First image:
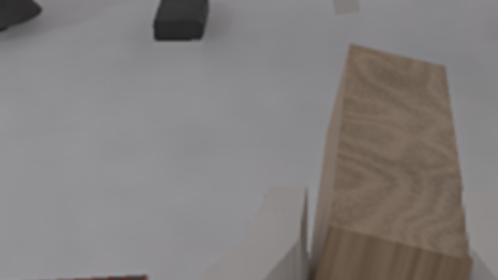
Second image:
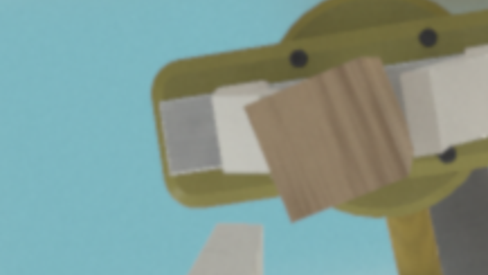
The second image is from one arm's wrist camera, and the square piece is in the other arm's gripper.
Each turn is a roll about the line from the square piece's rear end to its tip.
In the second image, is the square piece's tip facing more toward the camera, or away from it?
Toward
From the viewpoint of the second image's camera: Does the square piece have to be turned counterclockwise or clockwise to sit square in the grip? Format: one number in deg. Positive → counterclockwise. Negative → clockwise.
-14
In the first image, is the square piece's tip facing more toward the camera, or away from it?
Away
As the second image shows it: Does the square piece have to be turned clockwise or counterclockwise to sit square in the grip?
Clockwise
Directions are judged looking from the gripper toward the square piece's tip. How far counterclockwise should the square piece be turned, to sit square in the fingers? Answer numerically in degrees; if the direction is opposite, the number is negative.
14
